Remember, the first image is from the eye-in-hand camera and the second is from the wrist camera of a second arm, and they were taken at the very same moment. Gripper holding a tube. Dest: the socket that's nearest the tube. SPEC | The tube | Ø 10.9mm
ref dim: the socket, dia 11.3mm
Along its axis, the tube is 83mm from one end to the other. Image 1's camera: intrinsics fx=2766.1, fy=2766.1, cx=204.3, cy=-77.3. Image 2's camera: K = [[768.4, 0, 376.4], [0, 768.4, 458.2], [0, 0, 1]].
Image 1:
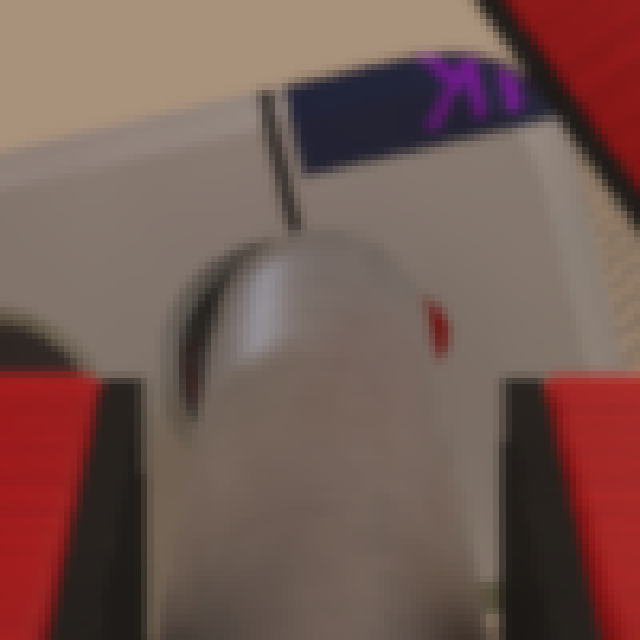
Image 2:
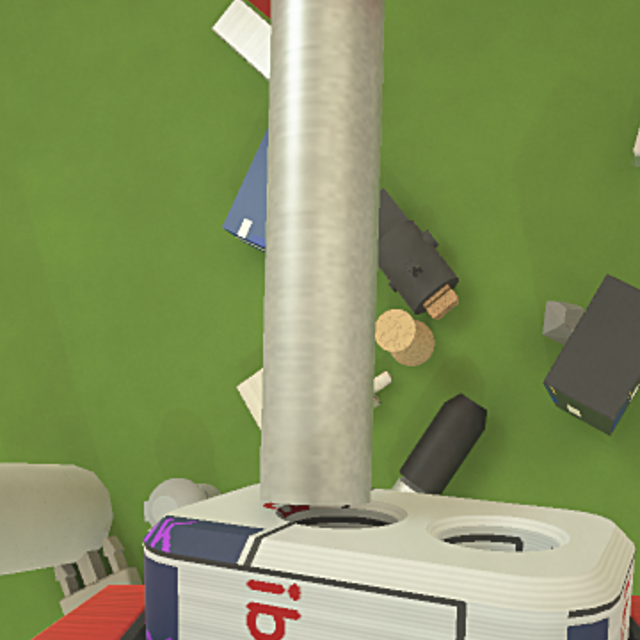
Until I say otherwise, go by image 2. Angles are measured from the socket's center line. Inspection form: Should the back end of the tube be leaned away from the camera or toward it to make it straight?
The back end should be leaned 7° toward the camera.

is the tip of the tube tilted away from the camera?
no

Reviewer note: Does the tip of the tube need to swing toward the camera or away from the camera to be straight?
The tip needs to swing 7° away from the camera.

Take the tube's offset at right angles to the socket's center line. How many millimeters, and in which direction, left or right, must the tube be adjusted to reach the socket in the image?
2.6 mm, right

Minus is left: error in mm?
-2.6 mm

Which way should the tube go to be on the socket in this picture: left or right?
right
